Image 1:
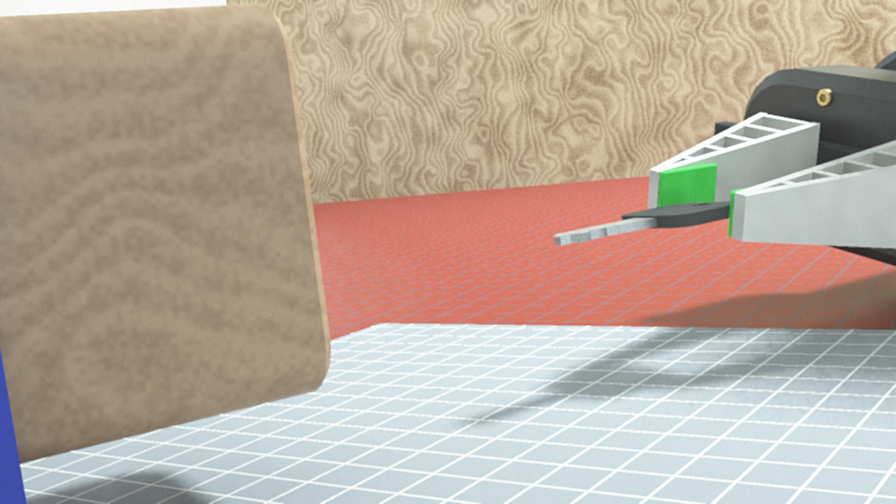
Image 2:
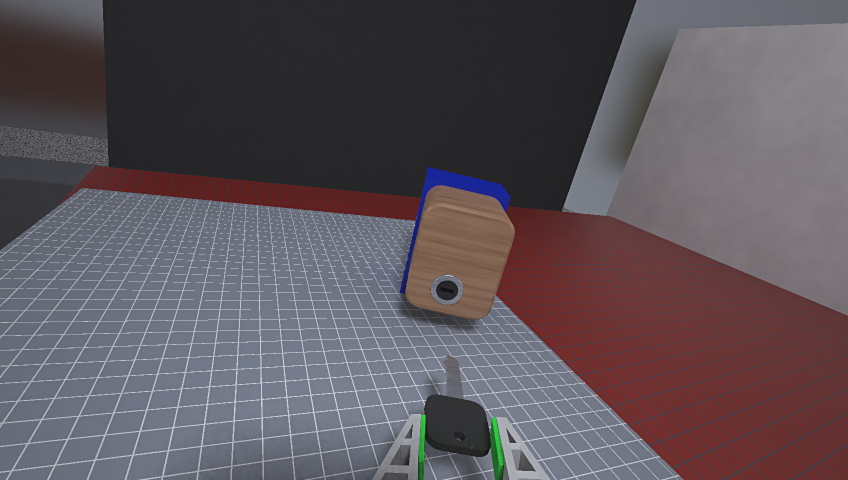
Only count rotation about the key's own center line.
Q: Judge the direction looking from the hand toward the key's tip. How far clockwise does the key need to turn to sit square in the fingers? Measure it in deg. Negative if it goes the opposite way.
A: -13
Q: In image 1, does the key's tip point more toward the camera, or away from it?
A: toward
